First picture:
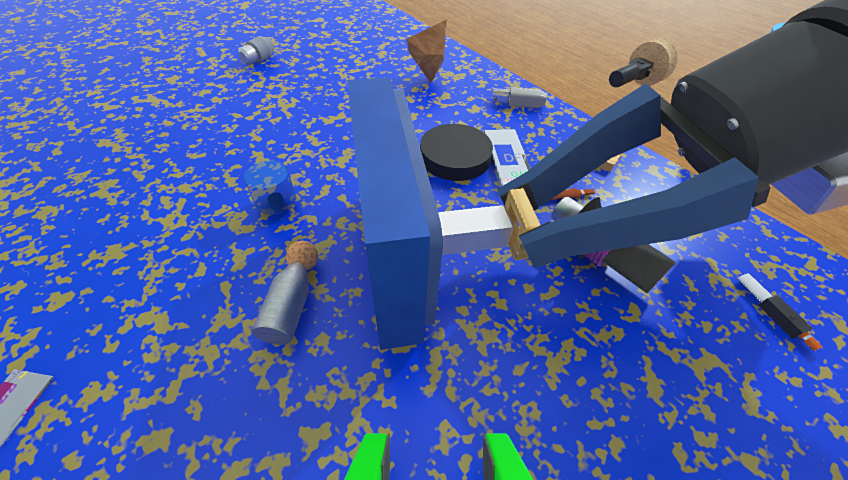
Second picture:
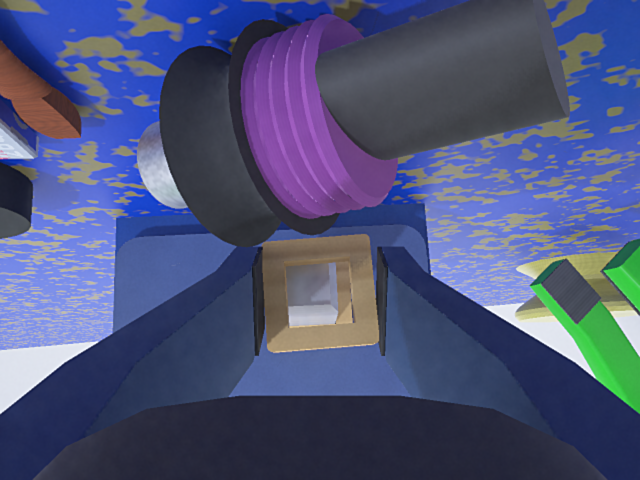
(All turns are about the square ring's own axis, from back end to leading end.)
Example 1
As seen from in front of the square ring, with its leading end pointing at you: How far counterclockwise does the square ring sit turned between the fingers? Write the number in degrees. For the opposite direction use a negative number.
-4.6

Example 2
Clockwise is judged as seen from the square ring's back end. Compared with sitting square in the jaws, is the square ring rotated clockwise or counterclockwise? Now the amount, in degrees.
counterclockwise, 4.6 degrees
